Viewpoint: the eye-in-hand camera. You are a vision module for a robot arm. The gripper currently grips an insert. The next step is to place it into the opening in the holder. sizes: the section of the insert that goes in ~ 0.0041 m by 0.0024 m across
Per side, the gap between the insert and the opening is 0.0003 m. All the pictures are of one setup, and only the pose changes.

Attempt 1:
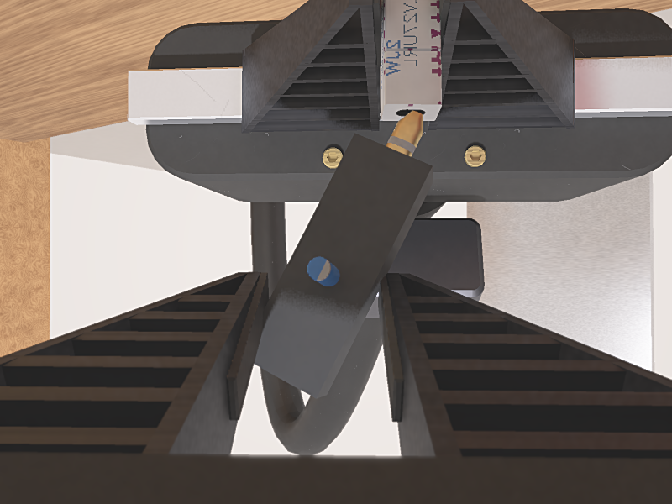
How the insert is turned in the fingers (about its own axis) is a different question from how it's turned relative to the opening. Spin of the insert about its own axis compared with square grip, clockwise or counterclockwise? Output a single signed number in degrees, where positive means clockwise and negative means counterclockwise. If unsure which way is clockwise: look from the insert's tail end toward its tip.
-11
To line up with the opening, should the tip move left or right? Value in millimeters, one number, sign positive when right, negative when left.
-1.0
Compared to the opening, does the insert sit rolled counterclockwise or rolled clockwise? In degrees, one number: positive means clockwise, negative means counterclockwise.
-10
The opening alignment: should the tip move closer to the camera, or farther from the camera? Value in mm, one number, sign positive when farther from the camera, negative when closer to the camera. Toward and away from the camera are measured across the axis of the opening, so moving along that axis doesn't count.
5.6
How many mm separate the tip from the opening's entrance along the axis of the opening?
2.2 mm

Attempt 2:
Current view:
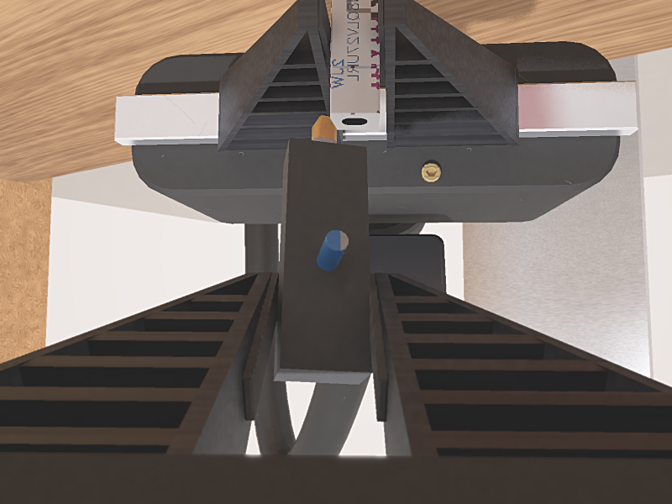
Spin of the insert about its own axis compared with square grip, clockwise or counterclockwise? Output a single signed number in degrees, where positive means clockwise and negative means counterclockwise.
12
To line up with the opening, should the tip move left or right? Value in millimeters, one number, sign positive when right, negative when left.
5.1
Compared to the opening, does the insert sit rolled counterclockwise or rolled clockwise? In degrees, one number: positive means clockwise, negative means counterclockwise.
12
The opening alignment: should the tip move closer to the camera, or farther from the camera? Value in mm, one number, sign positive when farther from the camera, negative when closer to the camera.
8.2
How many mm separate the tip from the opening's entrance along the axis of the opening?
3.1 mm

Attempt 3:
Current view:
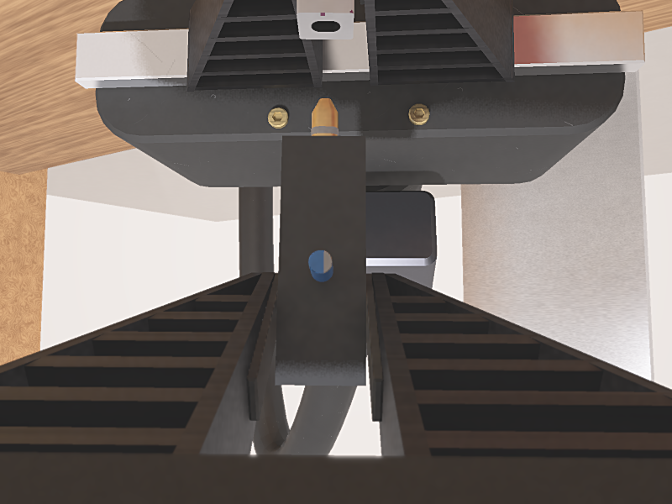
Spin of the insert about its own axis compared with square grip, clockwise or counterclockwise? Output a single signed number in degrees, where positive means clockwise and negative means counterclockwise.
0
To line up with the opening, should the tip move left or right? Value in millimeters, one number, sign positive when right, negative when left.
-0.1
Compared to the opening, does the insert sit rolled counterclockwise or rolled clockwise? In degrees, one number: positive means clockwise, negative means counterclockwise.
0
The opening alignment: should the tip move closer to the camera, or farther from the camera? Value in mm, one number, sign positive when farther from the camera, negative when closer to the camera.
0.1
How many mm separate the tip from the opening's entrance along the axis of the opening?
12.5 mm

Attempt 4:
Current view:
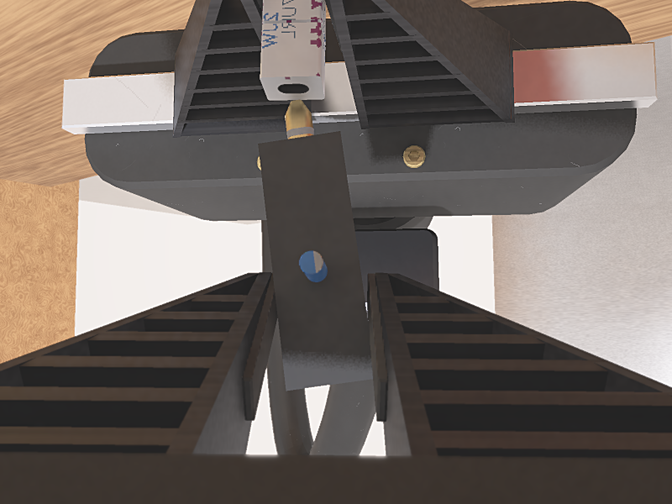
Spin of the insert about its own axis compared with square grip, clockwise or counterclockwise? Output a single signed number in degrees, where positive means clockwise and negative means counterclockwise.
-3
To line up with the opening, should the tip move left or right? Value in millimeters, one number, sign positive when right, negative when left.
-0.5
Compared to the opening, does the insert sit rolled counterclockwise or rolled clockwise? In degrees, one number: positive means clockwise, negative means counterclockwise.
0
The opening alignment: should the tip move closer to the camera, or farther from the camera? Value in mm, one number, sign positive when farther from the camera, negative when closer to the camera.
-3.5
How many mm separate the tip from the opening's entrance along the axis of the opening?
0.3 mm

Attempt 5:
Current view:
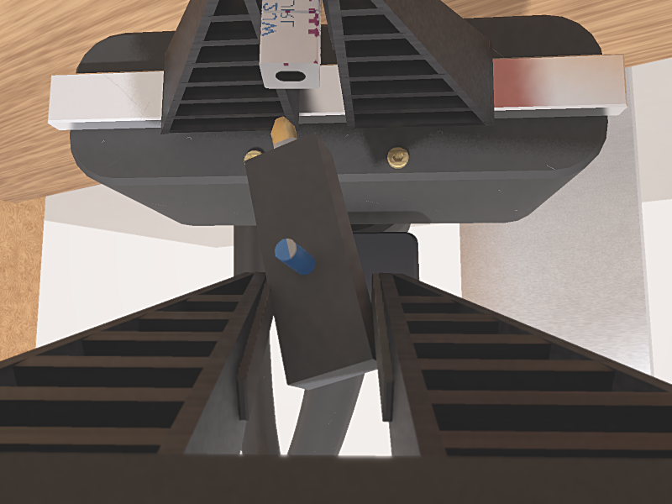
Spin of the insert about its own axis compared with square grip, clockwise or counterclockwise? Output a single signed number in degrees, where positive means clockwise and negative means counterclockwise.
-20
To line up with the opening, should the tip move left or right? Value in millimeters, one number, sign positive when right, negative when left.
1.4
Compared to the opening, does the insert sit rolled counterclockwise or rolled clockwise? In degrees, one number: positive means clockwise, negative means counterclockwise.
-19
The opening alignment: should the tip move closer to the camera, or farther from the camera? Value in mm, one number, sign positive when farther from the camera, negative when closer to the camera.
-7.0
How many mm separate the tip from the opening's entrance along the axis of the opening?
3.7 mm

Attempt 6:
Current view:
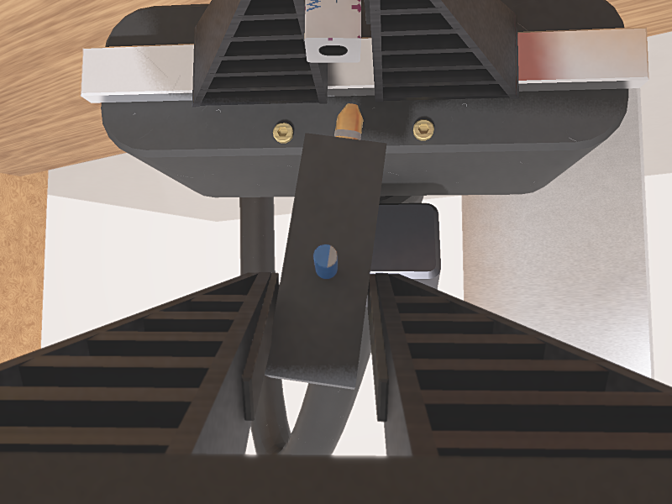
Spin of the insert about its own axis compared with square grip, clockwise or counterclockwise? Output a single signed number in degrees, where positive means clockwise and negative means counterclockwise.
0
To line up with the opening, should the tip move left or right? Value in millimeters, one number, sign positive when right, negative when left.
-3.0
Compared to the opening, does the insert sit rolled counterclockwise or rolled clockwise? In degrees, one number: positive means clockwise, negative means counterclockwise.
0
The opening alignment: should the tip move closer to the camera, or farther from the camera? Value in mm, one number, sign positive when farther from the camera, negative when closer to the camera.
-0.2
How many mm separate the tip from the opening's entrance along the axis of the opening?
9.2 mm

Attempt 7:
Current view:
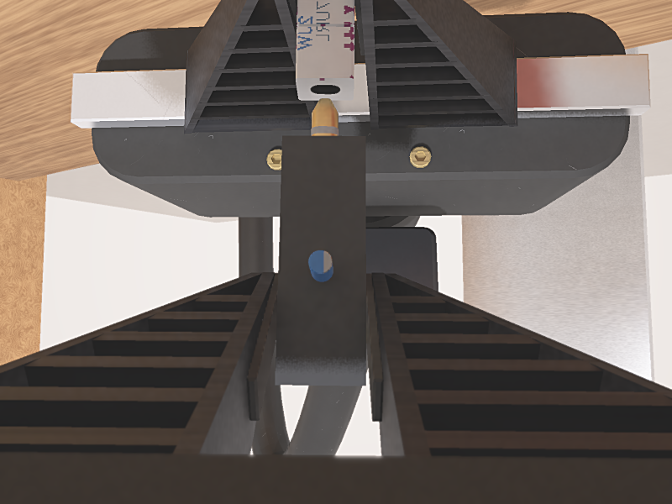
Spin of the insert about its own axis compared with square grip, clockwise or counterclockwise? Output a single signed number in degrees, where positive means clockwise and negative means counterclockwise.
0
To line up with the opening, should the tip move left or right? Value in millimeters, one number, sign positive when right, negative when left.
0.0
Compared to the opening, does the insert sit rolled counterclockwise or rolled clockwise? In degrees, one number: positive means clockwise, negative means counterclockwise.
0
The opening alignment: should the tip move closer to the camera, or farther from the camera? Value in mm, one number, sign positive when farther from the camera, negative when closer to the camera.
0.0
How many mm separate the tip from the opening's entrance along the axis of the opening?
1.7 mm

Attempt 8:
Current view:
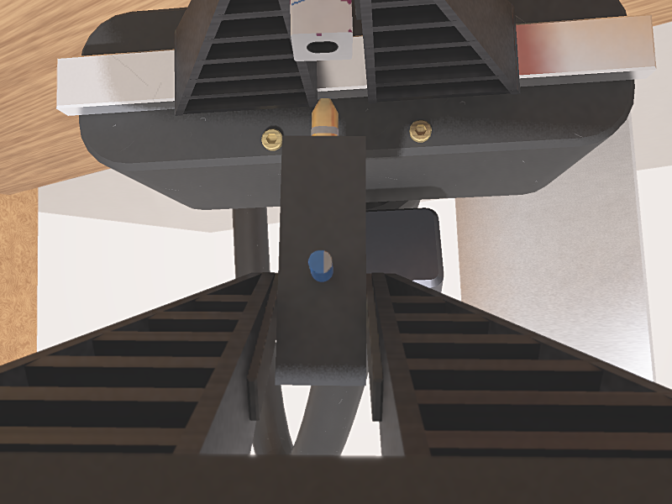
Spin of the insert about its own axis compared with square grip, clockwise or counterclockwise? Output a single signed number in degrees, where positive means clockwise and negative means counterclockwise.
0
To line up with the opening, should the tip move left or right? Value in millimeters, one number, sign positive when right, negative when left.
-0.2
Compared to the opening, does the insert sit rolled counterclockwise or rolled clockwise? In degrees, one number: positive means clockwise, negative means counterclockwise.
0
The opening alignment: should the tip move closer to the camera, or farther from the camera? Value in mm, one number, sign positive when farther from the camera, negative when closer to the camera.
-5.6
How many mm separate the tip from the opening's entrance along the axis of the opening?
5.5 mm
